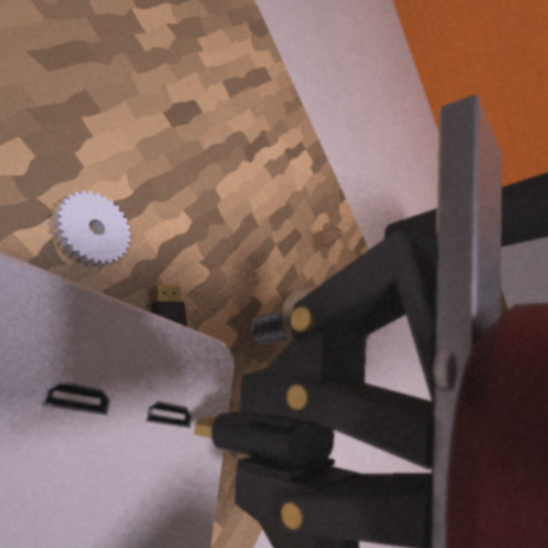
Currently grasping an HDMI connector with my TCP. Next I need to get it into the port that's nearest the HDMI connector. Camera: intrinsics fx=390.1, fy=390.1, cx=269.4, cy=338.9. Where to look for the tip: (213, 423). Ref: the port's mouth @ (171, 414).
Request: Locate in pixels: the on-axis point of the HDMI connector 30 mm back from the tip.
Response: (302, 440)

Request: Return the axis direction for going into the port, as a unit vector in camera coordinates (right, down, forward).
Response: [-0.78, 0.10, 0.61]

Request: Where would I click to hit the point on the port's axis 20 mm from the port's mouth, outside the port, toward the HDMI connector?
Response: (220, 415)

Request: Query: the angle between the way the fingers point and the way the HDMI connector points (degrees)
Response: 0°

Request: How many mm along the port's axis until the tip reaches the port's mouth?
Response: 11.2 mm

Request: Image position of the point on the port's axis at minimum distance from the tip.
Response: (197, 415)

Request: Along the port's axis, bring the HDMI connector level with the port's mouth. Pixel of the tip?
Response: (187, 422)

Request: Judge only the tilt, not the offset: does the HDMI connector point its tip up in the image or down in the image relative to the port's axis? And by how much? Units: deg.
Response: up, 6°

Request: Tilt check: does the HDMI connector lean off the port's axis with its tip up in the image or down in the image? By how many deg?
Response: up, 6°

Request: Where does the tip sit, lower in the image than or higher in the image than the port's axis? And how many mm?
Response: lower, 2.1 mm

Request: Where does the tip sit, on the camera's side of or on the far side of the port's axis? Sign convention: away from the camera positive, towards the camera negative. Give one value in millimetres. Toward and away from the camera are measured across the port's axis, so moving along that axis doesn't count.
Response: 6.2

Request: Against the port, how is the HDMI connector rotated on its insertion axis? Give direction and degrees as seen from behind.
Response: Anticlockwise 11°

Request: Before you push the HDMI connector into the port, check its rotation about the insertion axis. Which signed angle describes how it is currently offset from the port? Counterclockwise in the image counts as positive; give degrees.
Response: +11°

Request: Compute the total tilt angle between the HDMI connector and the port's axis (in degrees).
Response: 6°
